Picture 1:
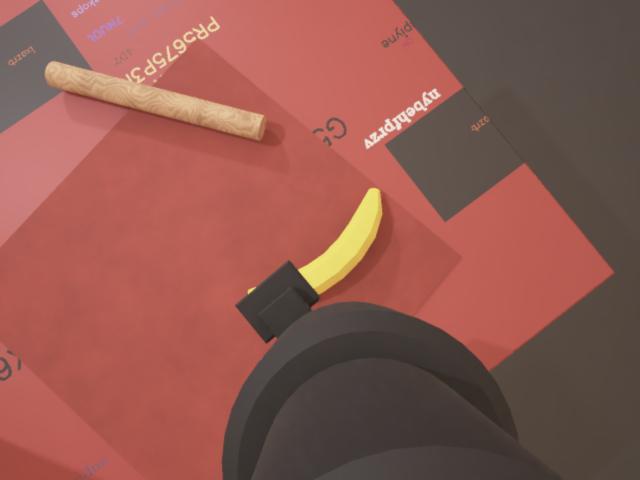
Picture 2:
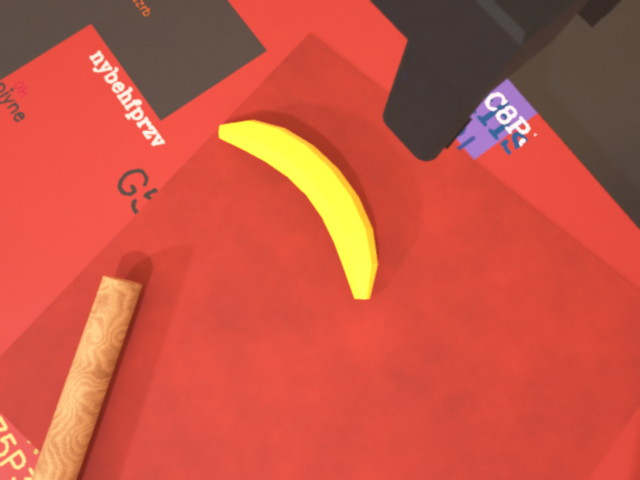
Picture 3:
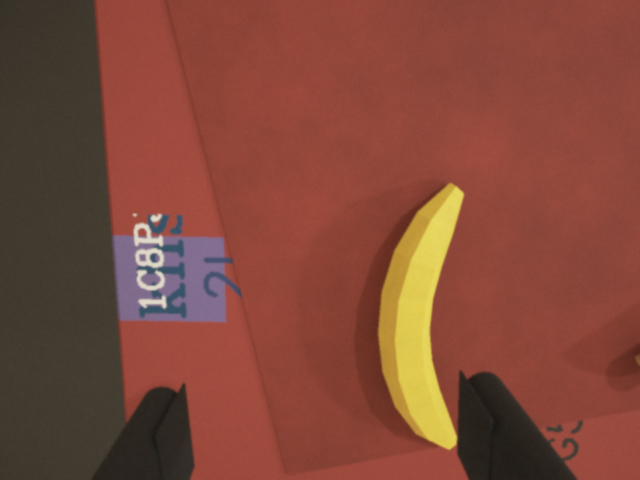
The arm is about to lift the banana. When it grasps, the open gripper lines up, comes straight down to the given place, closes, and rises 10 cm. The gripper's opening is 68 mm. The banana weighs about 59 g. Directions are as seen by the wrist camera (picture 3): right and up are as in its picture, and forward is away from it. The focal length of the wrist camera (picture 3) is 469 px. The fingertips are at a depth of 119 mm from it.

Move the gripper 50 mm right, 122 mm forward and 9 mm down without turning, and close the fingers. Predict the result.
The fingers miss it, and close on air.

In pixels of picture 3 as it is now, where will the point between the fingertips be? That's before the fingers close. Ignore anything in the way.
[418, 345]

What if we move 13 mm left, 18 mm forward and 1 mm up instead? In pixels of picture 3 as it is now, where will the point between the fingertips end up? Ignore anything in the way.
[279, 393]

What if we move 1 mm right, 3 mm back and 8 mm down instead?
[328, 455]

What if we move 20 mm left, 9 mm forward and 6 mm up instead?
[250, 383]

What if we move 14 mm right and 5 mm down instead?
[380, 436]

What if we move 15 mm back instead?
[324, 444]

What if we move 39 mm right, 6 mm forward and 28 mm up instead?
[470, 304]

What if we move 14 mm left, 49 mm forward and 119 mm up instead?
[283, 35]
